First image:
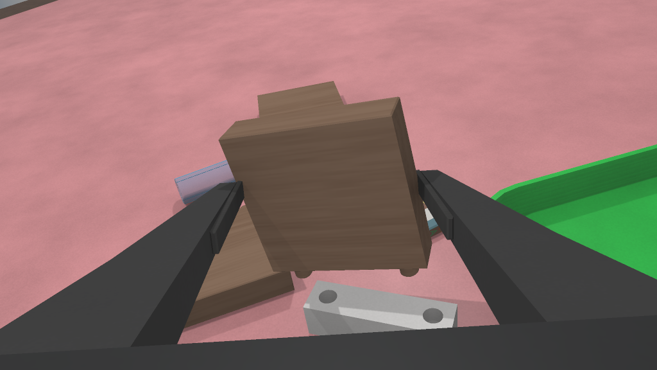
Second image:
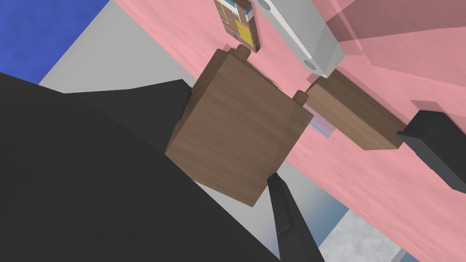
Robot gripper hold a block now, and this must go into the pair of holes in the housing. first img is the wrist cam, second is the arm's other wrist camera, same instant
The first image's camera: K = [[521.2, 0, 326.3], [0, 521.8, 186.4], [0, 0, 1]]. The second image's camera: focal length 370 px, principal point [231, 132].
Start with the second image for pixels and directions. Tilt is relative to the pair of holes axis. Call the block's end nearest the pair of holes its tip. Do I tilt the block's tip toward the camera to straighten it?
No.

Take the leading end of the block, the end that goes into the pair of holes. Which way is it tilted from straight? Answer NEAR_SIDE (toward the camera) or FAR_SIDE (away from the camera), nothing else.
NEAR_SIDE

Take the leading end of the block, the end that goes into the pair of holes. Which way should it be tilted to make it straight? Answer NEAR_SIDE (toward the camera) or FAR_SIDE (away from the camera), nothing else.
FAR_SIDE

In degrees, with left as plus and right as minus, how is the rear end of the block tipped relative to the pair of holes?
-6°

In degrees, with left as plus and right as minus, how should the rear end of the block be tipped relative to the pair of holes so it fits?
+6°

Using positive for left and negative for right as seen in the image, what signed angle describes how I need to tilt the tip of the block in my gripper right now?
-6°

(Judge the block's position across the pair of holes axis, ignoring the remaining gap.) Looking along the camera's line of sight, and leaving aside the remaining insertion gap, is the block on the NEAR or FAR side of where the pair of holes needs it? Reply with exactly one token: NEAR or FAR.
FAR

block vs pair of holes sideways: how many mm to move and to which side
5 mm, left

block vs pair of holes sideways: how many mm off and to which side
5 mm, right

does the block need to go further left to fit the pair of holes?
yes
